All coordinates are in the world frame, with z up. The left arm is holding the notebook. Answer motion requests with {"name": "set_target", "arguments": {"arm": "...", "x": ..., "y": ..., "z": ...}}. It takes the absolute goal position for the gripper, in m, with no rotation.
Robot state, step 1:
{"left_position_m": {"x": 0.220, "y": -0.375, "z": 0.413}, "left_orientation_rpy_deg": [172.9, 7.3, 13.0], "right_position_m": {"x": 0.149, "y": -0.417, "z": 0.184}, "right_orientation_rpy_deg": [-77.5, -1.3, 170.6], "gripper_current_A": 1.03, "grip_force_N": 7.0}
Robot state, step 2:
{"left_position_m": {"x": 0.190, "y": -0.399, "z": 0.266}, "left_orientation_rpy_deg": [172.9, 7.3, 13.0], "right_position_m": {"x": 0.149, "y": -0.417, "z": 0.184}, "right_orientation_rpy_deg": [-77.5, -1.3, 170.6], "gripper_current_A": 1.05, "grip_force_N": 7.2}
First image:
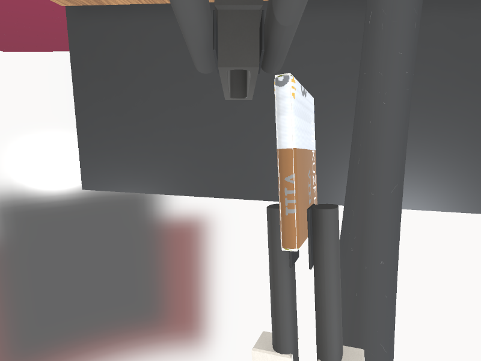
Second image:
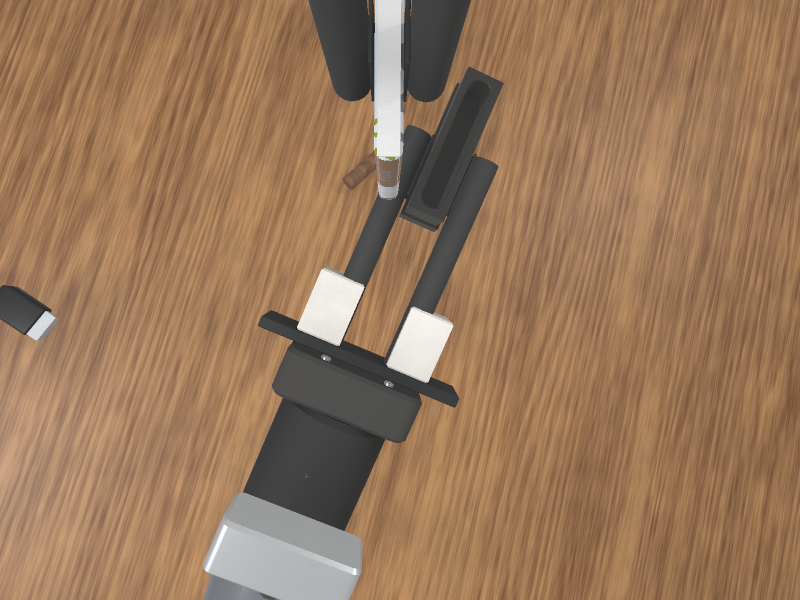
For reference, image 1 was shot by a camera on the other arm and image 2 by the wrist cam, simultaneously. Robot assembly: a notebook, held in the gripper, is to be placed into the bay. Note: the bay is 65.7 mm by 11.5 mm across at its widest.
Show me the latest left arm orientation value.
[172.9, 7.3, 13.0]

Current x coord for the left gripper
0.190
